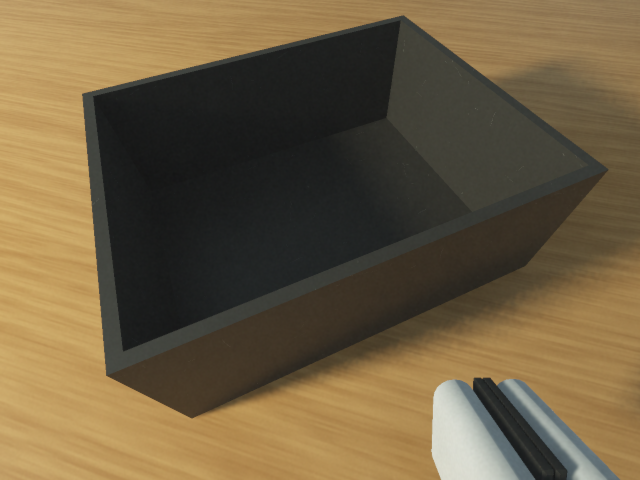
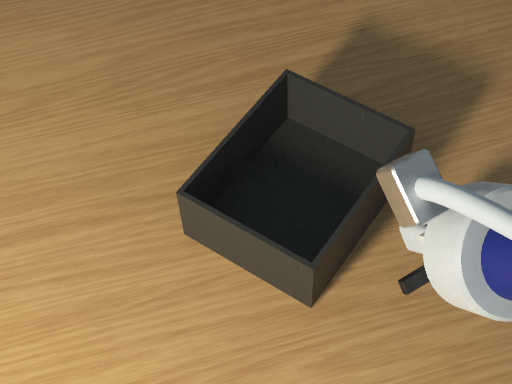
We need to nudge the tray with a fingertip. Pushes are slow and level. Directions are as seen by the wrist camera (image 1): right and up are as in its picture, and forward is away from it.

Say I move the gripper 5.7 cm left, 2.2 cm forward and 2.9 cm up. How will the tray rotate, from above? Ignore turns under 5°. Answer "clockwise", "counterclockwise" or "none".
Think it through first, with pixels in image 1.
The push goes from (478, 421) to (252, 287).
In image 1, it goes mostly left.
The center of mass is at (315, 196). Projected to the push's height, it's at (313, 155).
The push's line passes below the center of mass.
Pushing left, below the center of mass, turns it clockwise.
Answer: clockwise

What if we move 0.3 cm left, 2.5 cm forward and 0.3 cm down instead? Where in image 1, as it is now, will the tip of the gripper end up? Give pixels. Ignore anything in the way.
(431, 388)

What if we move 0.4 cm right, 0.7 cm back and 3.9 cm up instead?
(512, 255)

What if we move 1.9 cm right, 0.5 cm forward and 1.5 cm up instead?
(545, 348)
